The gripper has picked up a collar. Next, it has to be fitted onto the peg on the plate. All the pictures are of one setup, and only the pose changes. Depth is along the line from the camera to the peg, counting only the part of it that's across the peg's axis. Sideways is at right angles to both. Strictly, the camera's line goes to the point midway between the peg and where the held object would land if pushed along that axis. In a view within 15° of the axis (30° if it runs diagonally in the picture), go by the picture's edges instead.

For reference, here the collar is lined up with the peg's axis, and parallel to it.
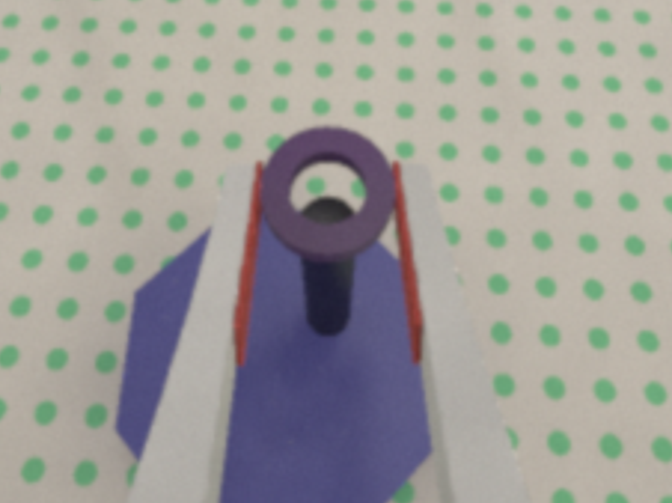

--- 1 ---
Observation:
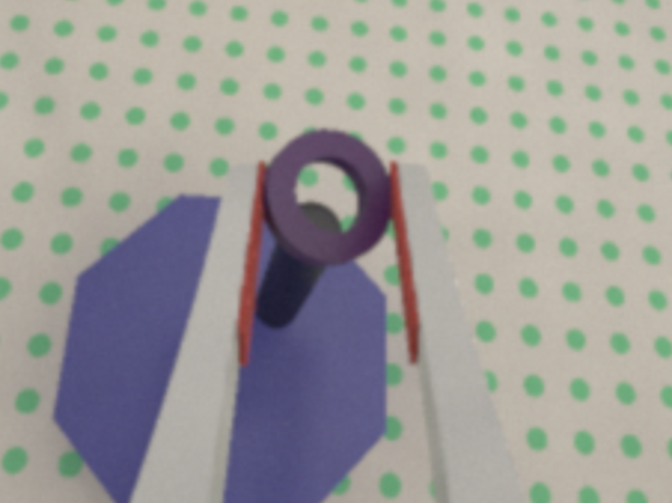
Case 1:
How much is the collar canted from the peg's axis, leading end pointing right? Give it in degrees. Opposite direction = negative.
-13
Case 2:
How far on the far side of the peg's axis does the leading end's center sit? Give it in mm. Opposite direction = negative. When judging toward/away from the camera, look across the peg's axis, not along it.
+1.7
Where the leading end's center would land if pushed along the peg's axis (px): (313, 220)

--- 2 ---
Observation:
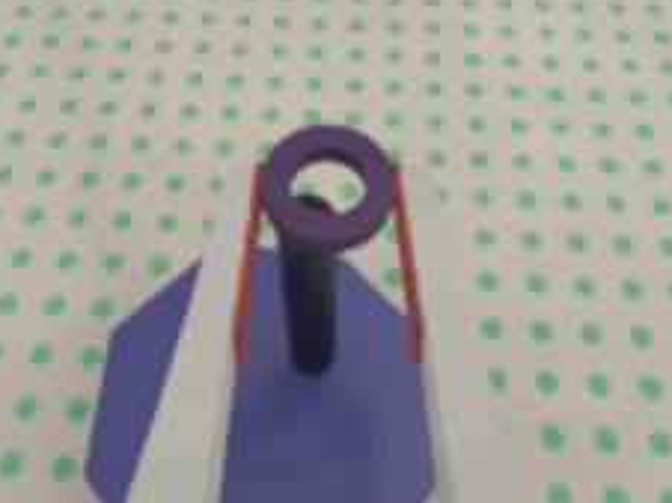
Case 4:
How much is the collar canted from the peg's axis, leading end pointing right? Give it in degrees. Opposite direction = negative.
-2
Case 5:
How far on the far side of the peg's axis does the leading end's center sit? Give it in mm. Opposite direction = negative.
-0.4
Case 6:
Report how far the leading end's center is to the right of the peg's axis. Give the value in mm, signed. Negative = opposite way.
+3.2
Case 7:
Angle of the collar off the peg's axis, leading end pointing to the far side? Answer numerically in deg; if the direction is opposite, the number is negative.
-1
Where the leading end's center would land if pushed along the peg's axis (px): (327, 223)

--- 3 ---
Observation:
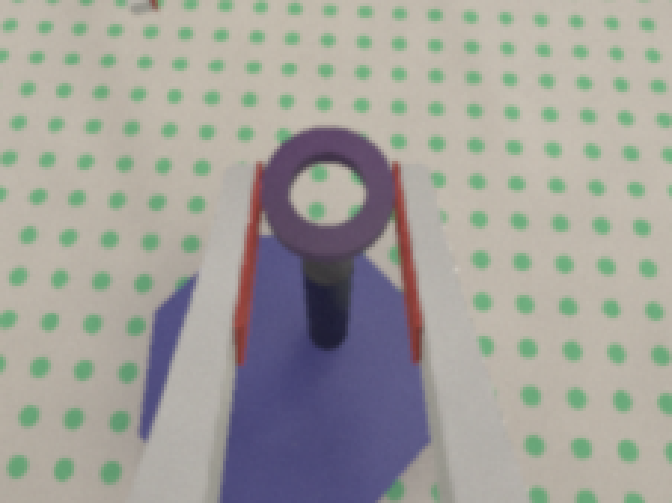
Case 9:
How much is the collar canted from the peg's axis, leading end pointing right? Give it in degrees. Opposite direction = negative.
+1
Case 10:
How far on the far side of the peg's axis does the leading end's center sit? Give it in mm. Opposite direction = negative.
-1.6
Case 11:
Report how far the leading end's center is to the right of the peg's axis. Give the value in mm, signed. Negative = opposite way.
+0.1
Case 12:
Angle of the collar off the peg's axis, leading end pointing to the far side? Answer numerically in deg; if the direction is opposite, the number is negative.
+1
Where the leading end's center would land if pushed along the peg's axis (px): (328, 267)

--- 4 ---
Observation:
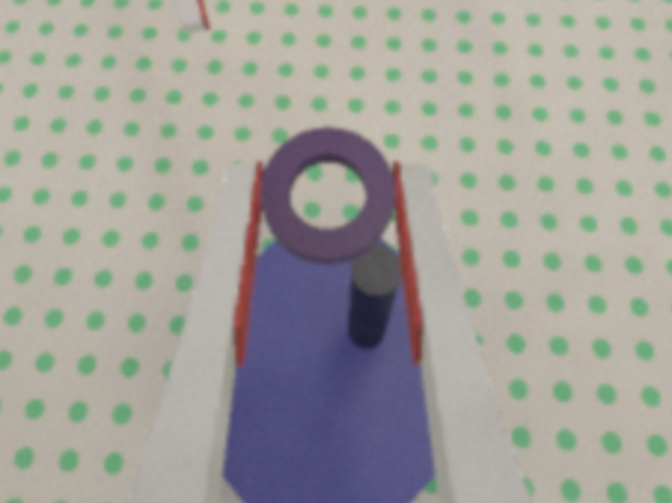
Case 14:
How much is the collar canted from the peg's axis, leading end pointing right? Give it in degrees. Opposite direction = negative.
+1
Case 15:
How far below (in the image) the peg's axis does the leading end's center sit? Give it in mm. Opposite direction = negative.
+0.6
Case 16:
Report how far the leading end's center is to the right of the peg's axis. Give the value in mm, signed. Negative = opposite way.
-8.7
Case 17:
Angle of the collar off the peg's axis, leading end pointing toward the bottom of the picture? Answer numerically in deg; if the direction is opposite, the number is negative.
-2
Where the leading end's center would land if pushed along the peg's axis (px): (329, 272)

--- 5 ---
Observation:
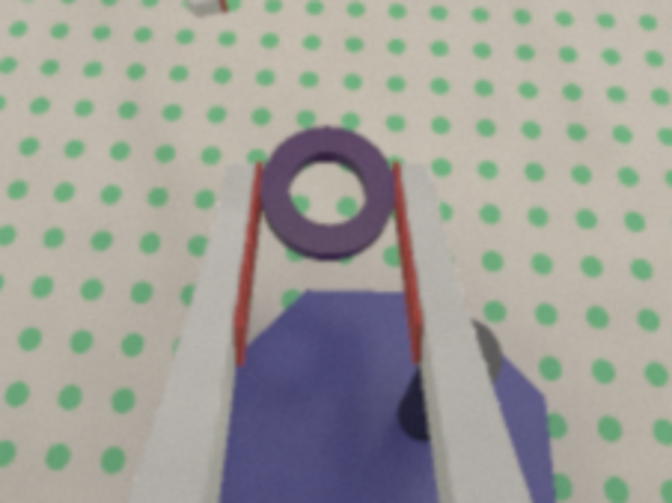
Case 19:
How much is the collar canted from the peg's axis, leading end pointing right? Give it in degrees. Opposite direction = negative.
-4
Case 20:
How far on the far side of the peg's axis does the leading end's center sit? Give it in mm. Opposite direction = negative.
+15.7
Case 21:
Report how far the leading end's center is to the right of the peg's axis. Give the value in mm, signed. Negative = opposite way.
-23.2
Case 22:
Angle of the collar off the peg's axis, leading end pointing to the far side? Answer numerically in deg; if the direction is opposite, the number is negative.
-1
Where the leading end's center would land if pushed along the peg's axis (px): (326, 199)

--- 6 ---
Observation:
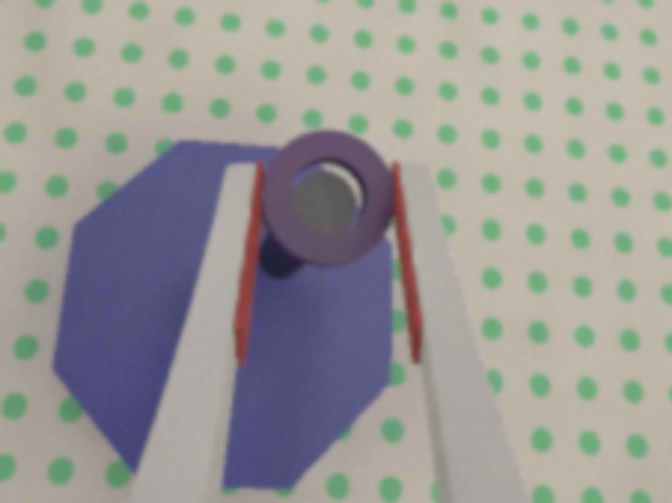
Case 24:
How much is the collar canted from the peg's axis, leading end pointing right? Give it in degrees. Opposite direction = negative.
0
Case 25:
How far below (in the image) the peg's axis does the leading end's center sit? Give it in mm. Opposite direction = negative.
-0.3
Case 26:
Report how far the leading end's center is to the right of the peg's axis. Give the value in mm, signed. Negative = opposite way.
+0.1
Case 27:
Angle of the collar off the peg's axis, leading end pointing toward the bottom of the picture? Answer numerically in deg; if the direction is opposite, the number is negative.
0
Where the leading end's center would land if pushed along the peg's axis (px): (325, 200)

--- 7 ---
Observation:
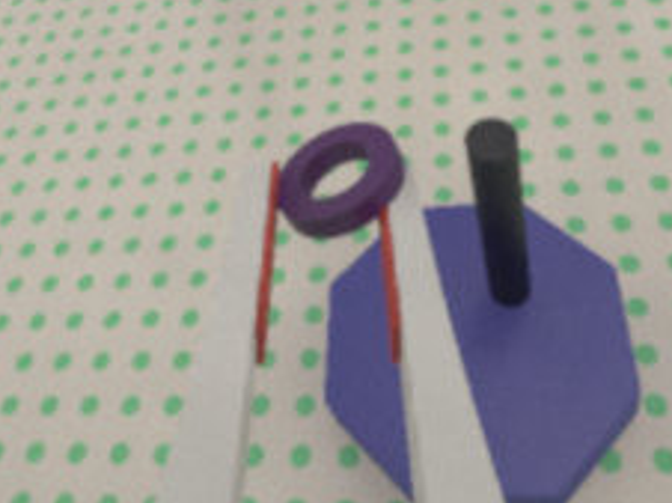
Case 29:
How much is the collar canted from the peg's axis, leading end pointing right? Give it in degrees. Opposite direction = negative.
+12
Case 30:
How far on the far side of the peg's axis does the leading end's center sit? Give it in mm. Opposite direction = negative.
-20.5
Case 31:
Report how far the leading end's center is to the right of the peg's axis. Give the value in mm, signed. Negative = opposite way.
-24.1
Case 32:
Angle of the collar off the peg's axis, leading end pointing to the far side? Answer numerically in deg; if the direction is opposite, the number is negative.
-15
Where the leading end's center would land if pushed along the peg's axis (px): (375, 268)
